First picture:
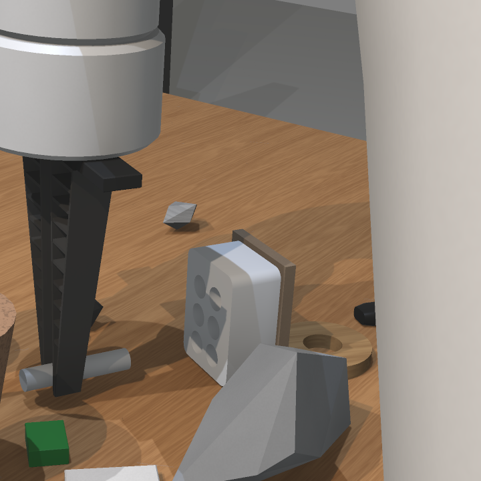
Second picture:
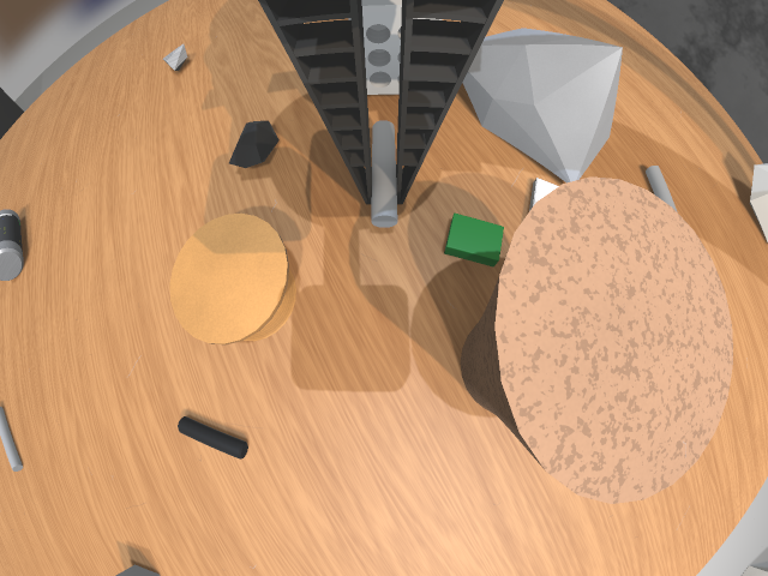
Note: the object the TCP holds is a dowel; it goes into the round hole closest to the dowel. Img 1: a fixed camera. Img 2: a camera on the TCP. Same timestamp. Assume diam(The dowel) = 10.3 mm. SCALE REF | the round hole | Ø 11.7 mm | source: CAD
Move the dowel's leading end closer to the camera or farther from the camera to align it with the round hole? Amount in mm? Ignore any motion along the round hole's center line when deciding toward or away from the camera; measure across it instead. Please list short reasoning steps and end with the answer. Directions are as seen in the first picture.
The first picture: tip at [126, 358], round hole at [196, 342]
The second picture: tip at [383, 127], round hole at [380, 79]
Let g be the gap along the axis, d the offset away from the first picture's camera, and s the offset downward in the first picture
s ≈ 0.6 mm
In the first picture it looks 34.2 mm out along the axis: 0.9 g + 0.44 d = 34.2
In the second picture it looks 1.4 mm across the axis (right is positive): -0.84 d + 0.54 s = 1.4
Solving: g = 38.6 mm, d = -1.3 mm
Final answer: farther, 1.3 mm
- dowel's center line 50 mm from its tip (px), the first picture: [25, 380]
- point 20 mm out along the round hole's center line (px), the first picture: [160, 350]
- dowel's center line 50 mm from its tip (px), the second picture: [384, 219]
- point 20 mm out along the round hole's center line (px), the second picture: [380, 102]
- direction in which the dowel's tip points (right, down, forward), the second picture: [-0.01, -0.96, 0.28]
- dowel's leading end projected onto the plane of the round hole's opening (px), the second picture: [382, 79]
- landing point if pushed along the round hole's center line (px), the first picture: [198, 343]
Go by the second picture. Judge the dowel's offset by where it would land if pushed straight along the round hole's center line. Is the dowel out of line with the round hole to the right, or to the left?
right
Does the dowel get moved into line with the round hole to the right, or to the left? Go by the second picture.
left
